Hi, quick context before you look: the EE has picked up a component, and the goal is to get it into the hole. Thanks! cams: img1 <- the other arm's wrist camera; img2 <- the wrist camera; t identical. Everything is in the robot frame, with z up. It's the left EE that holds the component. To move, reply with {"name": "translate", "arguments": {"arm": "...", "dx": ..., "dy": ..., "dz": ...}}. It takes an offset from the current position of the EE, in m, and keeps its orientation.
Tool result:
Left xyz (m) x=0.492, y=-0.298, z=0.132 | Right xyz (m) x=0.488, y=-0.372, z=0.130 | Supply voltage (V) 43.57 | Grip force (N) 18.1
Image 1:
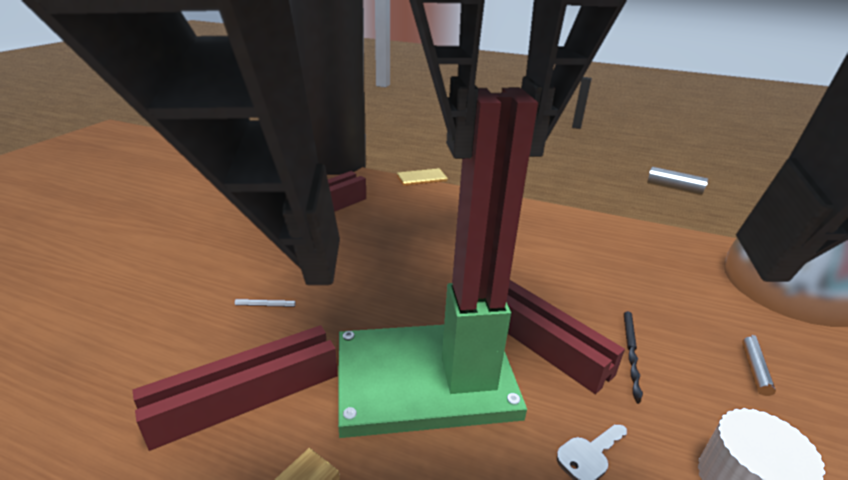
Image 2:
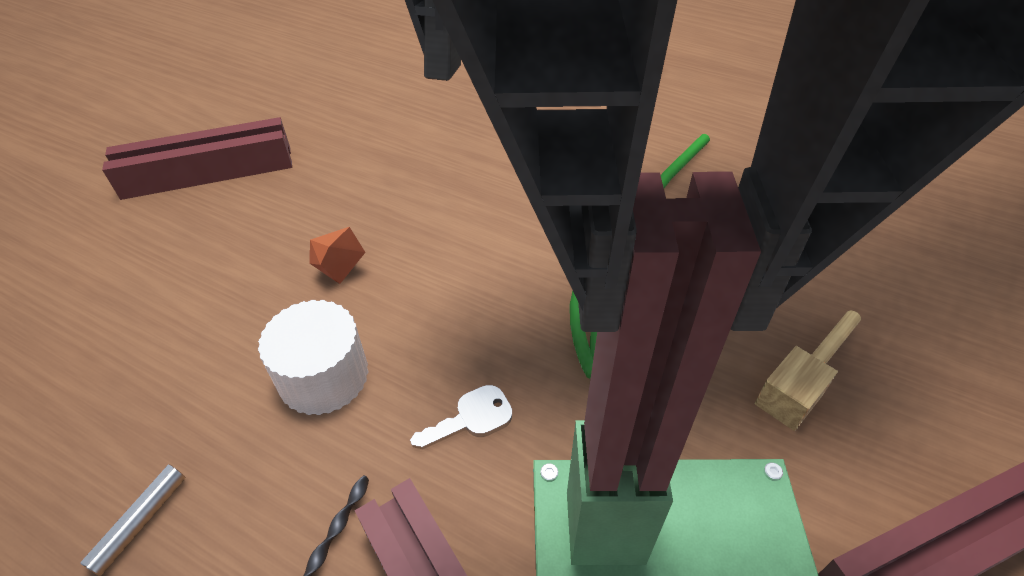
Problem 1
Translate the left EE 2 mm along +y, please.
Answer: {"name": "translate", "arguments": {"arm": "left", "dx": 0.000, "dy": 0.002, "dz": 0.000}}
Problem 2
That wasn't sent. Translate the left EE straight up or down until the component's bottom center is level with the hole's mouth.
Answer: {"name": "translate", "arguments": {"arm": "left", "dx": 0.000, "dy": 0.000, "dz": -0.002}}
